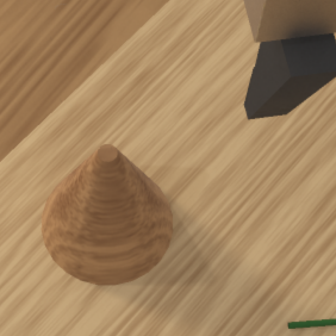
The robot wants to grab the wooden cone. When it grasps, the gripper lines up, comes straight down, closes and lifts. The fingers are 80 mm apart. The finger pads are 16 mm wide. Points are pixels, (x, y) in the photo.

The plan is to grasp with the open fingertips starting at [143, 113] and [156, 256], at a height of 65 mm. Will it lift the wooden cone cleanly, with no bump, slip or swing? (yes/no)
no
